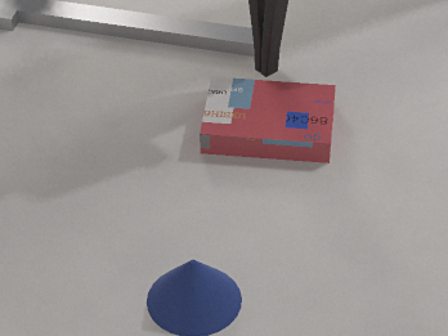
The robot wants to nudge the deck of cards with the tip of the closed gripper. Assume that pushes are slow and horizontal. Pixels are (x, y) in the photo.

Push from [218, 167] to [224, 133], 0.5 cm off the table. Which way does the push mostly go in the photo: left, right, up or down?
up

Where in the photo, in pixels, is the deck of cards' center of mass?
[269, 118]

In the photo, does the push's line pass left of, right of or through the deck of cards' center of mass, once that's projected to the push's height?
Left of it

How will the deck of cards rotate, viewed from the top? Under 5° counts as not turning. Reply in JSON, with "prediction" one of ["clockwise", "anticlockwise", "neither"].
{"prediction": "clockwise"}
